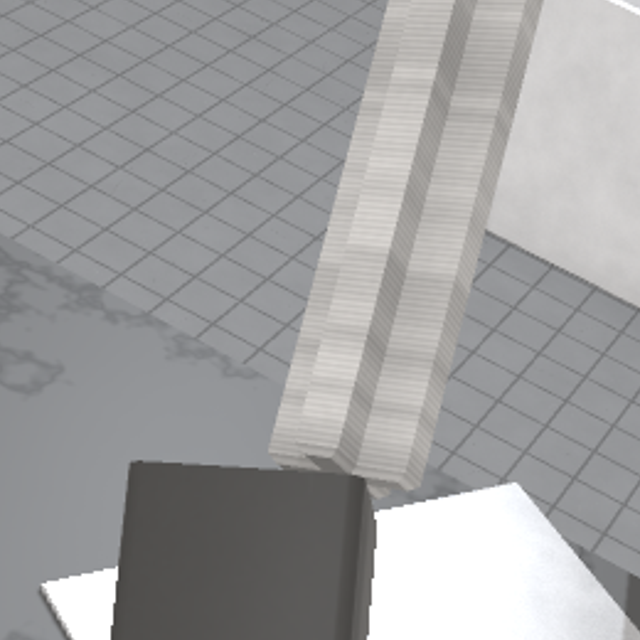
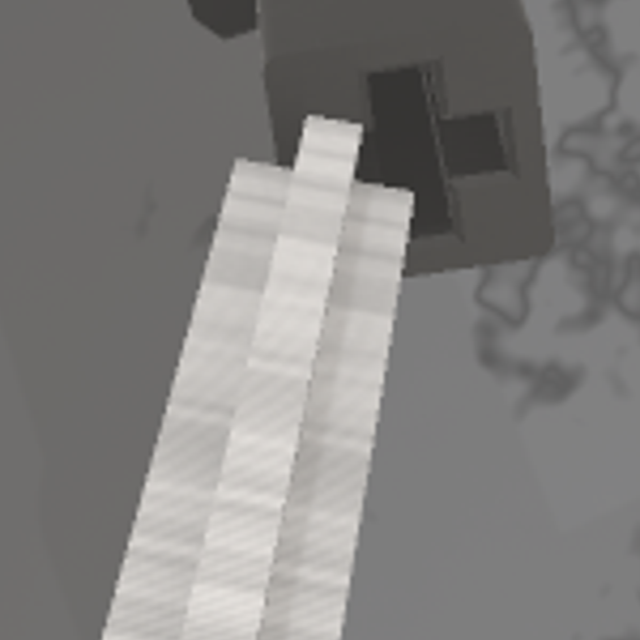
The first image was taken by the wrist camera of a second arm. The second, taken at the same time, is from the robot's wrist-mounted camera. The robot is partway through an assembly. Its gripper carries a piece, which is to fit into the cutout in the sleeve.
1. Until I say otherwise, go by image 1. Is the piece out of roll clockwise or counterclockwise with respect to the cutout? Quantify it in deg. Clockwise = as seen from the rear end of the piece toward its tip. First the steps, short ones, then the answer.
Across its tip, its midline runs from (281, 468) to (402, 486)
Matched to the cutout, that would run from (277, 462) to (406, 492)
So it's rolled about 17° clockwise
Answer: 17° clockwise
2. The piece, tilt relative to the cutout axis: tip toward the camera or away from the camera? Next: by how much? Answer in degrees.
2° away
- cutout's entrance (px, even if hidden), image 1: (259, 497)
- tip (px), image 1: (341, 477)
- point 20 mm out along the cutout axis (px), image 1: (284, 242)
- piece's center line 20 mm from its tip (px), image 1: (406, 228)
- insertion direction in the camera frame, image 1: [-0.09, 0.98, -0.16]
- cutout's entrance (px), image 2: (411, 158)
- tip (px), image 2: (322, 195)
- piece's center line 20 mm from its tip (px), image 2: (285, 361)
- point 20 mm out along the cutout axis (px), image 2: (441, 316)
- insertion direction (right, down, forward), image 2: [-0.05, -0.54, 0.84]
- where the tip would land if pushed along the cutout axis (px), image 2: (320, 179)
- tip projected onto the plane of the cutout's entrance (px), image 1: (339, 504)
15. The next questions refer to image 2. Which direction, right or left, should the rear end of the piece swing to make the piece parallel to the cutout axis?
right
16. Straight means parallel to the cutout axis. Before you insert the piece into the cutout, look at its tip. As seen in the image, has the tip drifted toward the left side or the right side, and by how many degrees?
The right side, 9 degrees
